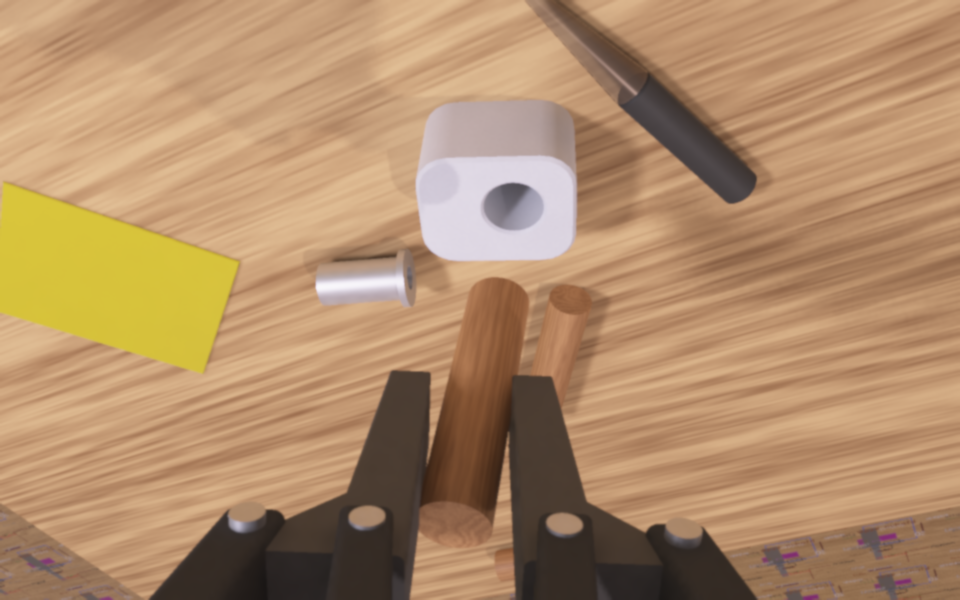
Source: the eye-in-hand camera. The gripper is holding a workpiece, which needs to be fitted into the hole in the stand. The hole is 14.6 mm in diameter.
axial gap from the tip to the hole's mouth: 37.8 mm
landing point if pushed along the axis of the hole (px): (504, 189)
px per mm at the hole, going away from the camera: 3.3
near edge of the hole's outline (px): (514, 184)
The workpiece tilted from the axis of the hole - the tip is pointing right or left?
right
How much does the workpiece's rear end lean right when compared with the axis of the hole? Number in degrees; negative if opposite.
-6
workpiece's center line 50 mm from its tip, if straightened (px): (487, 513)
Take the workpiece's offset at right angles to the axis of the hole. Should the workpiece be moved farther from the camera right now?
Yes
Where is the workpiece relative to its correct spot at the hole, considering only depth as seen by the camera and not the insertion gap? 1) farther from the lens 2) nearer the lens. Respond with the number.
2
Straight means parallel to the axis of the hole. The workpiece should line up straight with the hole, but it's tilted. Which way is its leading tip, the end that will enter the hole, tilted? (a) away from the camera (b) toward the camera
a
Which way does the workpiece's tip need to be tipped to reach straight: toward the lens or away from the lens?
Toward the lens, by 2°.
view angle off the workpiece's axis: 42°
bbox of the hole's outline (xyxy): [483, 184, 543, 232]
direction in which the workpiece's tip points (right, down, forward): [0.15, -0.66, 0.74]
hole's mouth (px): (513, 209)
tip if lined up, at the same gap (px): (509, 321)
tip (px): (498, 300)
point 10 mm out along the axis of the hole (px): (512, 235)
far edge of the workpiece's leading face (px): (497, 323)
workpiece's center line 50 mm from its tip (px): (457, 504)
